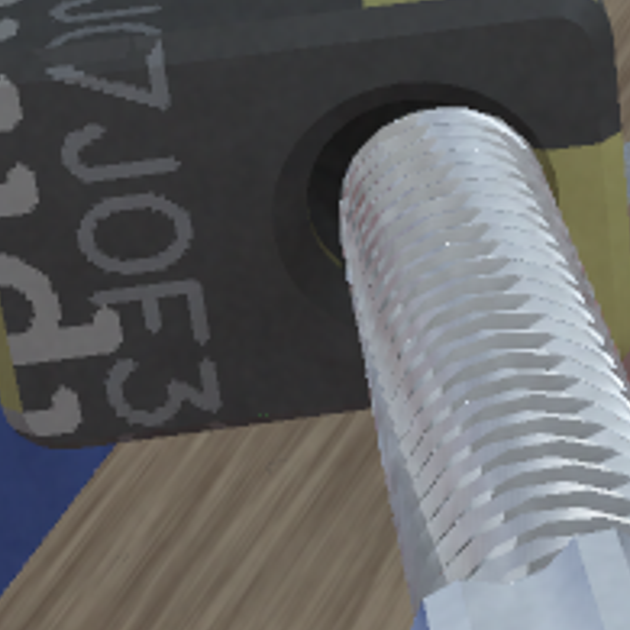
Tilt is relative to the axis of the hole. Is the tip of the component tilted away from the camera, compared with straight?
Yes

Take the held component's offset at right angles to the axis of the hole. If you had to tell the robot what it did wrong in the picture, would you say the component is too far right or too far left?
I'd say it's too far right.

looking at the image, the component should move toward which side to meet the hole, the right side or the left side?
the left side

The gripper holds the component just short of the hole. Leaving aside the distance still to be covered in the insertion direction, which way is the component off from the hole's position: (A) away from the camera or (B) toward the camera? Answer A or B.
B

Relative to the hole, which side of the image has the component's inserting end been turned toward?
Left
